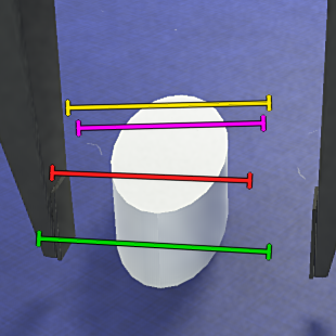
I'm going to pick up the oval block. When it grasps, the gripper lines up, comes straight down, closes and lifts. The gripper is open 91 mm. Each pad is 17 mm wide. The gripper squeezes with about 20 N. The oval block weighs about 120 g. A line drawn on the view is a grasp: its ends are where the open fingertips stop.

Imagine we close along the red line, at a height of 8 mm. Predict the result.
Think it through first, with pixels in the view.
Open fingertips: [52, 172] and [249, 180]
Way in: clear.
The fingers overlap it by 25 mm from their tips.
Width at the pads: 46 mm
Once gripped, the pads press on it about 5° from head-on.
Weight: about 120 g
Center of mass: [172, 180], 19 mm horizontally from the middle of where it's gripped
The pads can hold that.
Answer: It's held firmly, and lifts cleanly.
